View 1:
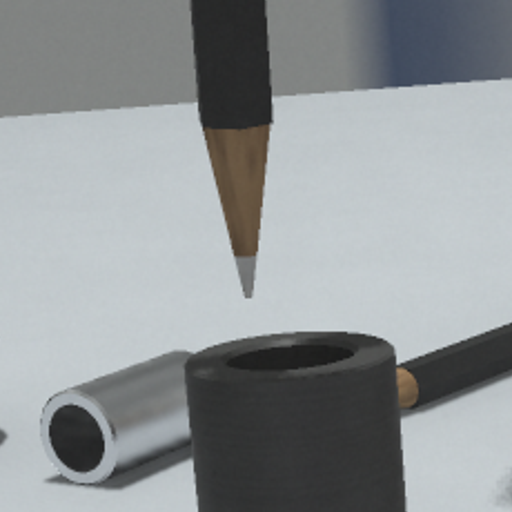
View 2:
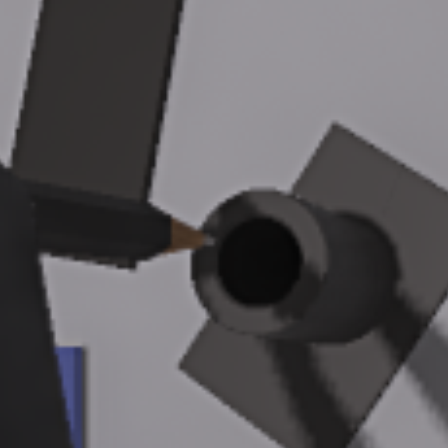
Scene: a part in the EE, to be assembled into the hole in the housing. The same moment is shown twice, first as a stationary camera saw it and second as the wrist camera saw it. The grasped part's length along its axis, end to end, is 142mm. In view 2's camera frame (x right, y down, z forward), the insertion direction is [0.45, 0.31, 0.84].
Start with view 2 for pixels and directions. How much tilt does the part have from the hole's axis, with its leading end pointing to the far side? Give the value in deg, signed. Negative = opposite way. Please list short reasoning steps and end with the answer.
If it were straight, the part would be seen about 25° from end-on
It's seen about 28° from end-on
Its back end leans 28 - 25 = 3° to the far side, so its leading end points to the near side
Final answer: -3

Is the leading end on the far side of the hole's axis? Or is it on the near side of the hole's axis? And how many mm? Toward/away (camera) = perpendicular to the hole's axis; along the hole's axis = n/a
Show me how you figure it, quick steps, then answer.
View 2: leading end at (212, 241), hole at (257, 261)
View 1: leading end at (248, 297), hole at (289, 354)
Let g be the gap along the axis, d the offset away from view 2's camera, and s the offset downward in view 2
s ≈ -1.3 mm
In view 2 it looks 8.2 mm out along the axis: 0.38 g + 0.92 d + 0.01 s = 8.2
In view 1 it looks 7.2 mm out along the axis: 0.98 g - 0.18 d - 0.13 s = 7.2
Solving: g = 8.2 mm, d = 5.5 mm
Final answer: 5.5 mm to the far side

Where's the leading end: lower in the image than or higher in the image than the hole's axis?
Higher
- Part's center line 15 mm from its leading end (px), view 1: (239, 174)
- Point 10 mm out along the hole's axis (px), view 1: (282, 274)
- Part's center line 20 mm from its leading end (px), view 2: (152, 232)
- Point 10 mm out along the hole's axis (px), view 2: (235, 255)
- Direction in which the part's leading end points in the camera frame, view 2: [0.52, 0.25, 0.81]
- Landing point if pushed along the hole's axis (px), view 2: (231, 246)
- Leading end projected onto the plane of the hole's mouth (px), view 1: (254, 363)
